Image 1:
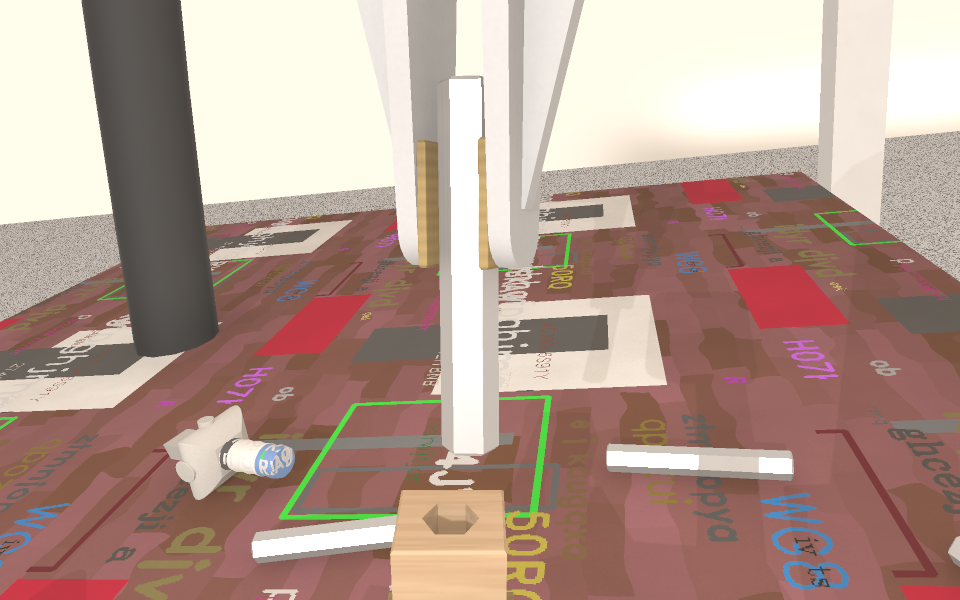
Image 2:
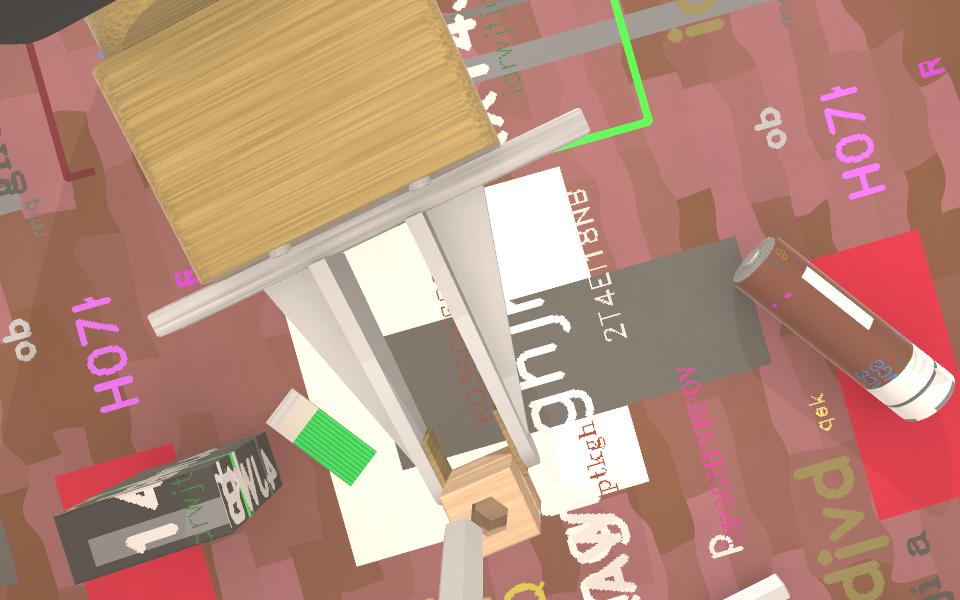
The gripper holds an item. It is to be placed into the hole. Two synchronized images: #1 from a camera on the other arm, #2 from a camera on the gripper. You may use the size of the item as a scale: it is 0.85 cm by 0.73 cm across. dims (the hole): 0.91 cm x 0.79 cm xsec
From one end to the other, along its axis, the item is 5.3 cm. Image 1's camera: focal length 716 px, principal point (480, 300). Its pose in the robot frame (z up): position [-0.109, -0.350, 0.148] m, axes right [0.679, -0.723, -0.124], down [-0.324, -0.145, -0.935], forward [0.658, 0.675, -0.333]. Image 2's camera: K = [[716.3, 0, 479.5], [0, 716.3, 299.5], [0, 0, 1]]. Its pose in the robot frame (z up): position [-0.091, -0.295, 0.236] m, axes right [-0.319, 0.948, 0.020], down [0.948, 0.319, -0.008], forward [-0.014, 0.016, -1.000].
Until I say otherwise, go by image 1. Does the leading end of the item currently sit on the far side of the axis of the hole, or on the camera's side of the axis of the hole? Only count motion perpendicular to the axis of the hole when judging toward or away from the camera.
camera's side
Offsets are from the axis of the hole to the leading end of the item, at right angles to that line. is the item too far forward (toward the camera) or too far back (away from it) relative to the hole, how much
too far forward, 3.0 mm
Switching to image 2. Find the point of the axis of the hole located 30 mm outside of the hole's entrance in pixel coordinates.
(475, 574)
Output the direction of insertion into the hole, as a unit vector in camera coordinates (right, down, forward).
[0.09, -0.04, 0.99]
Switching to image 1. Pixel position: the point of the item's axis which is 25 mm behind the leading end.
(469, 280)
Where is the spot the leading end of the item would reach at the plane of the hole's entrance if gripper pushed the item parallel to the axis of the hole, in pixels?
(470, 529)
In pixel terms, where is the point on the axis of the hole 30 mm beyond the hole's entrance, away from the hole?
(447, 343)
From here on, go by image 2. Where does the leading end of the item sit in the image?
(462, 534)
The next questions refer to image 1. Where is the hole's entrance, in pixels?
(450, 518)
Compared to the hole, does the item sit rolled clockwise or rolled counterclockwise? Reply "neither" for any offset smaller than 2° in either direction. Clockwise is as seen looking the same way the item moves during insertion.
clockwise
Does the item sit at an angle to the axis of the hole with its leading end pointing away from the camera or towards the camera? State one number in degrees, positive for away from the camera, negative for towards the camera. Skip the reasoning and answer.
-12
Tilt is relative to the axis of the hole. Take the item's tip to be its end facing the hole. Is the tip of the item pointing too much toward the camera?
Yes
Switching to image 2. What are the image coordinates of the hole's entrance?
(489, 516)
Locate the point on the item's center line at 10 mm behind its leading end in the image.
(461, 563)
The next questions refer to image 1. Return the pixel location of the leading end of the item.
(470, 448)
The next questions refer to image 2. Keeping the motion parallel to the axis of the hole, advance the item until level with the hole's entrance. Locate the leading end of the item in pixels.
(470, 510)
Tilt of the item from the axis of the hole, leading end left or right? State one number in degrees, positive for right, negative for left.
-8
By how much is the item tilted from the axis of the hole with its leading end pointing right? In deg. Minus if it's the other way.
-8
